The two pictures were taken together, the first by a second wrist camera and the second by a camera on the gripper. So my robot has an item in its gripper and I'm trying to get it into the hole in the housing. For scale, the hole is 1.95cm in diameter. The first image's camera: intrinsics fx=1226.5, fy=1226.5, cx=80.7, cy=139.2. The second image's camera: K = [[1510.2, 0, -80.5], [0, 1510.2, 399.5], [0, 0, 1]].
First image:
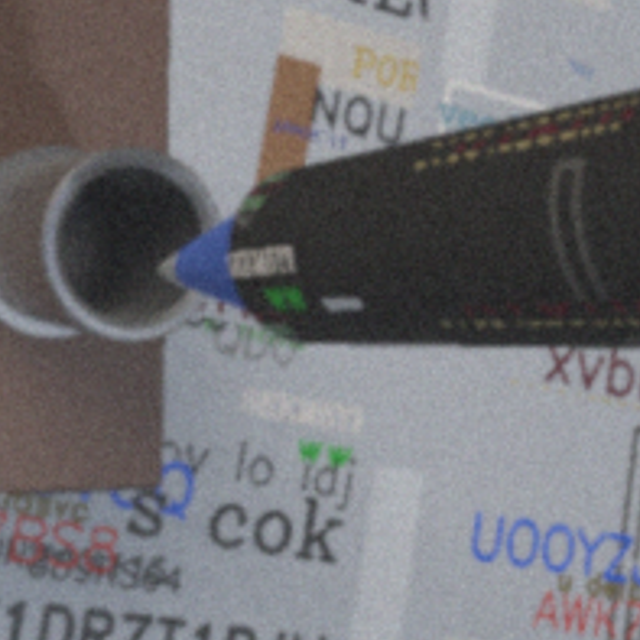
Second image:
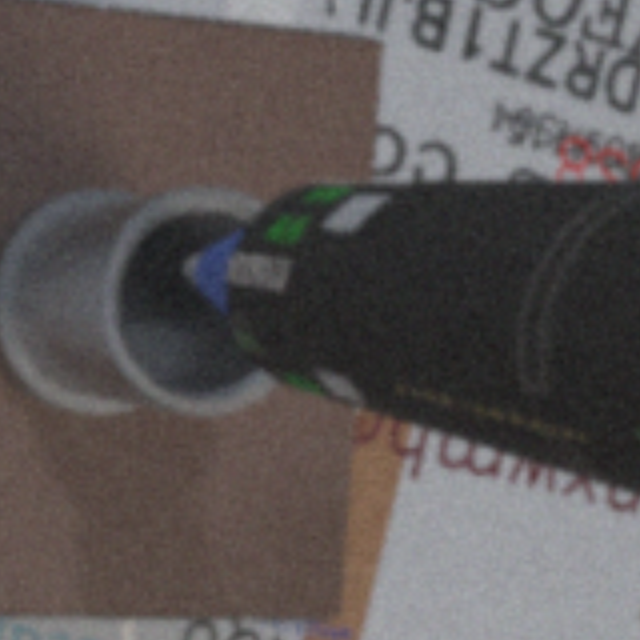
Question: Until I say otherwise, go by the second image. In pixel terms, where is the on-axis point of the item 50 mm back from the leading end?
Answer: [435, 304]

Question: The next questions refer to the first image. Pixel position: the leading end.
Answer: [164, 270]

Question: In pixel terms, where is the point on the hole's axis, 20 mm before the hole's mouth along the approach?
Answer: [203, 245]

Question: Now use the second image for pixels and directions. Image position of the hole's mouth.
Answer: [208, 301]

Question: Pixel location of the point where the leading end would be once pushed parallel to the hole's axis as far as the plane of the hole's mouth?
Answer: [183, 268]

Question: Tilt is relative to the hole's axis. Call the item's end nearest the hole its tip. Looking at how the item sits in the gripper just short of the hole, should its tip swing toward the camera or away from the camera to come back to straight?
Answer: Its tip should swing 4° toward the camera.

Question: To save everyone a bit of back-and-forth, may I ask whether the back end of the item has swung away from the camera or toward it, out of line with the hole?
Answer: Toward

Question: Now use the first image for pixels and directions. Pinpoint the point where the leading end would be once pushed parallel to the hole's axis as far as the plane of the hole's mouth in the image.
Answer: [158, 269]

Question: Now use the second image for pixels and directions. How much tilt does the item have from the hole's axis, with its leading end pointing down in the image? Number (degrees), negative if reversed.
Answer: -4

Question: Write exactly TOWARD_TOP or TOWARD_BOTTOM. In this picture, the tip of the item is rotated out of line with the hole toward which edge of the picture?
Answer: TOWARD_TOP

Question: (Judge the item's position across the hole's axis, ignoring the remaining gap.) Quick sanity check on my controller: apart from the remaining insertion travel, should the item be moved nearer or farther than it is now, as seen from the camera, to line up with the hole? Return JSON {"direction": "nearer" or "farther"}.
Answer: {"direction": "farther"}

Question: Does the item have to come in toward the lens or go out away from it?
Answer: out

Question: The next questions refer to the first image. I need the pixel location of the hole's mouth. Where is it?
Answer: [135, 243]

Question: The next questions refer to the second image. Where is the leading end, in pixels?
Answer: [191, 268]

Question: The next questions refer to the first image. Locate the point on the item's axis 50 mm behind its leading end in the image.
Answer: [419, 243]
